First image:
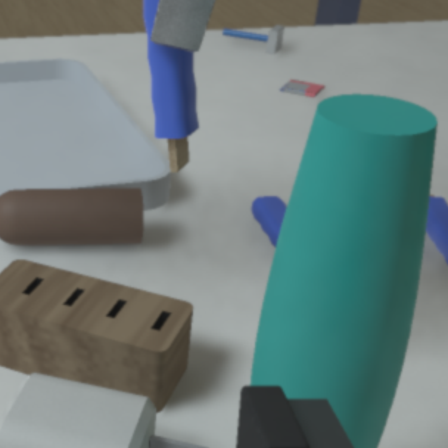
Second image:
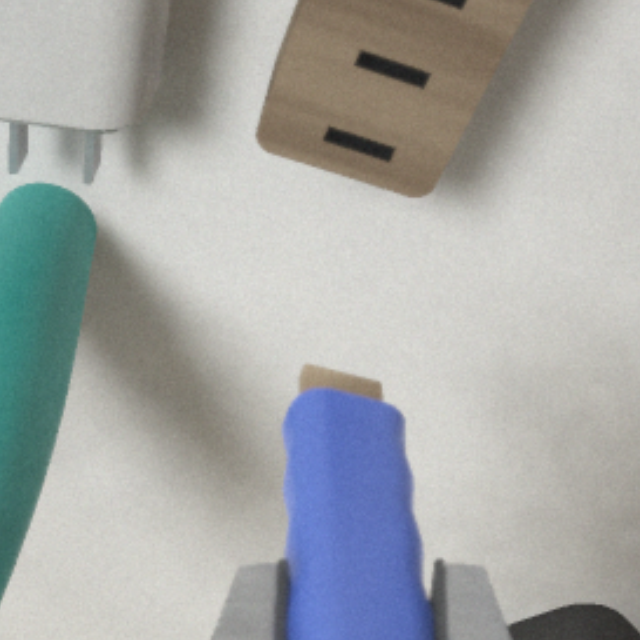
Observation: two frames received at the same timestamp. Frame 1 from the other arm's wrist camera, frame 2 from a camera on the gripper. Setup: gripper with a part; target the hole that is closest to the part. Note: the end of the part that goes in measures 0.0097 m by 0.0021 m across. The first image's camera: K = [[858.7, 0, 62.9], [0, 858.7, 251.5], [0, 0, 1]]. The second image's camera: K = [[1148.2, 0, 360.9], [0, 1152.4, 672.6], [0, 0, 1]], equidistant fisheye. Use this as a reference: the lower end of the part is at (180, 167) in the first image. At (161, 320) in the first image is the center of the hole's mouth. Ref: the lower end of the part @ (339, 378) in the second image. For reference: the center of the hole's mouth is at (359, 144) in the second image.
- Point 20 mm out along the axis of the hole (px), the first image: (166, 261)
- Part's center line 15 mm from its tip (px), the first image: (175, 111)
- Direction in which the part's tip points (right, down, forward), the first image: [0.13, 0.92, 0.36]
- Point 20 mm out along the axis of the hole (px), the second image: (348, 223)
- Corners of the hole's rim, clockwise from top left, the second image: (328, 125), (396, 147), (389, 162), (322, 140)
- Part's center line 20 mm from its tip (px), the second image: (348, 489)
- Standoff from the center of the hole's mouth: 48.2 mm
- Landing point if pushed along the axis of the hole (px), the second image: (367, 153)
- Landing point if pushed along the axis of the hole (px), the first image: (166, 318)
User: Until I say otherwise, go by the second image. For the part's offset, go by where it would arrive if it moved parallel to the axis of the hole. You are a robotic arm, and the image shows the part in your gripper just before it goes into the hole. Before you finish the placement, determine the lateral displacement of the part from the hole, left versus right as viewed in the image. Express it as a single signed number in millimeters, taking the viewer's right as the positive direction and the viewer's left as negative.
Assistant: +1.4 mm
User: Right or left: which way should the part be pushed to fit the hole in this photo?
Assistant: It should be pushed to the left.
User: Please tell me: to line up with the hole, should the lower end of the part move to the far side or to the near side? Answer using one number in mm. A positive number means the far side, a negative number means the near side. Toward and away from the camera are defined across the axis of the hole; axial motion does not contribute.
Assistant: -1.5
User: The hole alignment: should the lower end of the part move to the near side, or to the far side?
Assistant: Near side
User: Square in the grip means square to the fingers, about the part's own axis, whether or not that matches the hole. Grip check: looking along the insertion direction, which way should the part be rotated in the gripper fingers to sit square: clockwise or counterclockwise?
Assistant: Counterclockwise
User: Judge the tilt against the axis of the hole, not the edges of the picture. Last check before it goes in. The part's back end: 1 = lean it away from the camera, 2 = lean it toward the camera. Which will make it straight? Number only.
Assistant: 1
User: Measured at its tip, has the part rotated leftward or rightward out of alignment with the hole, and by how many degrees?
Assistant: Leftward, 7°
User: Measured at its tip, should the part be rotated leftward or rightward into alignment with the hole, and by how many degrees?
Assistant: Rightward, 7°
